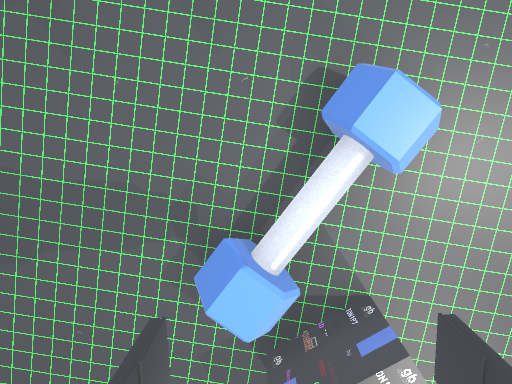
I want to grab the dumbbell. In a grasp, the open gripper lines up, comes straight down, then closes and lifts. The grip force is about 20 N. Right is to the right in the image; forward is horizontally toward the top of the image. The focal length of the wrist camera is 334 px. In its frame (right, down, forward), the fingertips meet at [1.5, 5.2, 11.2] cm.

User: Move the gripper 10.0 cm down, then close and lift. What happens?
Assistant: A finger catches its edge, and pushes it aside.

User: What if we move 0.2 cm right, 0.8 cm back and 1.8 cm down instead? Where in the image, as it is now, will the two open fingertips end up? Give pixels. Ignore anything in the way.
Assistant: [187, 340] and [416, 338]

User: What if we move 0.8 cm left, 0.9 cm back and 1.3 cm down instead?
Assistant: [159, 349] and [394, 346]

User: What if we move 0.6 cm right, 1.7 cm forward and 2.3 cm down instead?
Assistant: [199, 274] and [425, 270]

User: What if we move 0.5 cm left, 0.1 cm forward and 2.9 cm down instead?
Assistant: [176, 303] and [389, 300]

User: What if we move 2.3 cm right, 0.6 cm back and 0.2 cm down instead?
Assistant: [238, 363] and [501, 360]

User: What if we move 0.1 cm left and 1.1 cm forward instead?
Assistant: [165, 318] and [436, 315]

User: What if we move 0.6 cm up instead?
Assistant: [163, 361] and [445, 358]
